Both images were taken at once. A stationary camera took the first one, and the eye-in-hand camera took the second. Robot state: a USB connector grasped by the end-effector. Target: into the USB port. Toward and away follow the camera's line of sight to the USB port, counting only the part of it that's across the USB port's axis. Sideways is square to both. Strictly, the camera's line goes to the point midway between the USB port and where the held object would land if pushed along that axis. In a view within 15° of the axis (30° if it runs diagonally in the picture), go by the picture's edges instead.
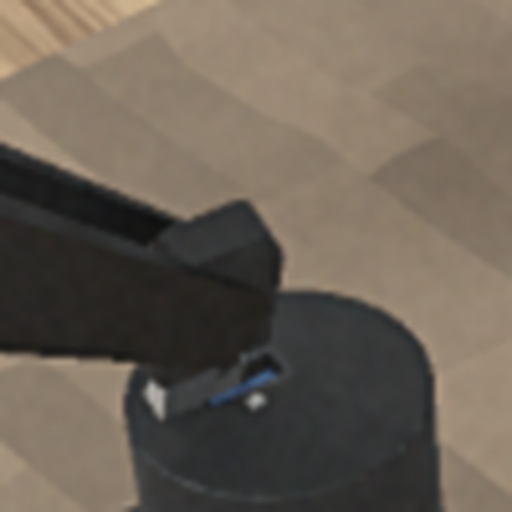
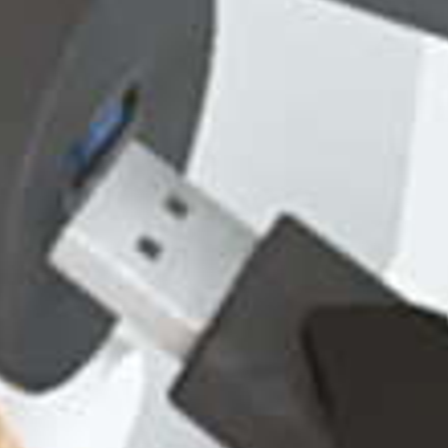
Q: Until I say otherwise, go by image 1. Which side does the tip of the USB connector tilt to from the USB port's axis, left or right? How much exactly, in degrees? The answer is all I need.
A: 8° left

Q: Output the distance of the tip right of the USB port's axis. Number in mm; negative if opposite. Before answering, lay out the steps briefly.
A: Tip at (193, 390), USB port at (237, 379)
Gap along the axis ≈ 1.9 mm
Pushed straight in, it lands at (194, 401)
Its miss has a component of 44.9 px left
Scale that way ≈ 7.5 px/mm
Offset = 44.9 / 7.5 = 6.0 mm
So: -6.0

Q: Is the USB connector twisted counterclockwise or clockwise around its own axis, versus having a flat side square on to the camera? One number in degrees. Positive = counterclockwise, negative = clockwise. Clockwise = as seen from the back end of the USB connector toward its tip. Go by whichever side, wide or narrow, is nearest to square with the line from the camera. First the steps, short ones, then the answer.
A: Across its tip, its midline runs from (153, 408) to (232, 373)
Square to the camera, that would run from (148, 384) to (238, 396)
So it's rolled about 36° counterclockwise
So: 36

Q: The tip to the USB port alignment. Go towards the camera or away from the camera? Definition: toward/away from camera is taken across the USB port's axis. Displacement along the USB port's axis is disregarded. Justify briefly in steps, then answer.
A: Image 1: tip at (193, 390), USB port at (237, 379)
Image 2: tip at (89, 196), USB port at (105, 136)
Let g be the gap along the axis, d the offset away from image 1's camera, and s the offset to the right in image 1
s ≈ -6.0 mm
In image 1 it looks -0.7 mm out along the axis: 0.75 g + 0.67 d + 0.01 s = -0.7
In image 2 it looks 4.8 mm across the axis (down is positive): -0.95 d - 0.32 s = 4.8
Solving: g = 1.9 mm, d = -3.0 mm
So: Away

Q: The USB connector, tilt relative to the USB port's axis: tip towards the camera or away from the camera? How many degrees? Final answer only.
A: 18° away

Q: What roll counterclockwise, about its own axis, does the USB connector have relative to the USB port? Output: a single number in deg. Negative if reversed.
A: 0

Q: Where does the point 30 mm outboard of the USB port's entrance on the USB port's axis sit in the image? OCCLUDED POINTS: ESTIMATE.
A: (214, 204)

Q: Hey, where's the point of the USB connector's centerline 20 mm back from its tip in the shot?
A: (204, 309)

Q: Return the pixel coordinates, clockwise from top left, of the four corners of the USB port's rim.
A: (187, 388), (268, 352), (286, 371), (205, 408)

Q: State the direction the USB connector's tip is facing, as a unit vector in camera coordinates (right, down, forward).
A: [-0.16, 0.54, 0.83]

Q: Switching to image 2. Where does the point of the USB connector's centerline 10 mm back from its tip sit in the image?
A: (200, 281)

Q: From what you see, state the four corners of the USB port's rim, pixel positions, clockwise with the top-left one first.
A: (139, 72), (135, 119), (69, 203), (72, 154)

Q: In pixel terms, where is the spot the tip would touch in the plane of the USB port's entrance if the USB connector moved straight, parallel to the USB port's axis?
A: (67, 186)
